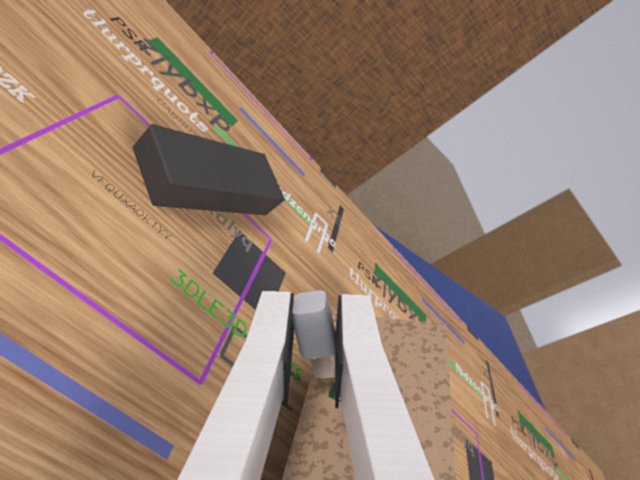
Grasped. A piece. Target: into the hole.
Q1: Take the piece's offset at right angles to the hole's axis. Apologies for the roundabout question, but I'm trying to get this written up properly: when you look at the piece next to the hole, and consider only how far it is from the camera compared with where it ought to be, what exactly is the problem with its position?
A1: It's too far from the camera
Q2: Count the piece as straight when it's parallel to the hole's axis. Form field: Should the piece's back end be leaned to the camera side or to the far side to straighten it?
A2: The back end should be leaned 6.1° to the camera side.
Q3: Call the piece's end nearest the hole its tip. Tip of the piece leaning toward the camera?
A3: Yes
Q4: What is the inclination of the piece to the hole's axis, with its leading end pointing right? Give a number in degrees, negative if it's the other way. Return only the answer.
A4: 6.6
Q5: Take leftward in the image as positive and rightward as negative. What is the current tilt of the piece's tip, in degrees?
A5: -6.6°
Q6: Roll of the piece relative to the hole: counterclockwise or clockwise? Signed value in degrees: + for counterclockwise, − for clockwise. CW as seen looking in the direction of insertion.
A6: 11.0
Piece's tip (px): (324, 370)
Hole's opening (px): (340, 391)
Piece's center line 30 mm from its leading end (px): (309, 304)
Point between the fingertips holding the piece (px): (315, 317)
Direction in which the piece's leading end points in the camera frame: [0.17, 0.89, 0.43]
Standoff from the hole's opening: 10.3 mm
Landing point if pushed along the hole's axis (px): (326, 389)
